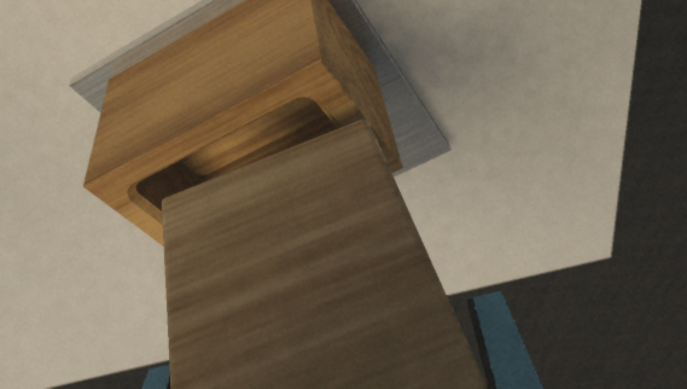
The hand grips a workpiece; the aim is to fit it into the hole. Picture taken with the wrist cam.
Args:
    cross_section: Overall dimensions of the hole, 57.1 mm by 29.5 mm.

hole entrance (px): (247, 178)
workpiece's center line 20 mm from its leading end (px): (296, 253)
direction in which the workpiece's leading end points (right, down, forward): [-0.24, -0.61, 0.75]
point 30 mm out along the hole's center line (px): (250, 271)
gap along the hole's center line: 13.2 mm
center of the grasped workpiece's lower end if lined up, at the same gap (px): (248, 215)
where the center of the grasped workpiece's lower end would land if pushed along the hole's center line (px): (277, 152)

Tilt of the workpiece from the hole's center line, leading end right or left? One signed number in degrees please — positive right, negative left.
-7.0

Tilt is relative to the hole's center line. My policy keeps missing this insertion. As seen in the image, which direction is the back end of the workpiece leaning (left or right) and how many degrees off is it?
Right, 7.0 degrees

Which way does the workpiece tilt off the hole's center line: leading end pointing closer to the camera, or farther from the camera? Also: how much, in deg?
1.4 deg farther

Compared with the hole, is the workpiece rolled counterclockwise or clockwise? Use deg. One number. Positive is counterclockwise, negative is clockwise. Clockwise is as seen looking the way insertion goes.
-12.9

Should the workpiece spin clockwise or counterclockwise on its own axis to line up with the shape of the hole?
counterclockwise

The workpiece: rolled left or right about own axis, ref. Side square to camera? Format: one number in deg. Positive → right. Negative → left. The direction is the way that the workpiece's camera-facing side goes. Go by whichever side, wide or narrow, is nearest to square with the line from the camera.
-10.3

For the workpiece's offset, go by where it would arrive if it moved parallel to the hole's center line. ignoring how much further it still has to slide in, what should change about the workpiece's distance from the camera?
make it farther
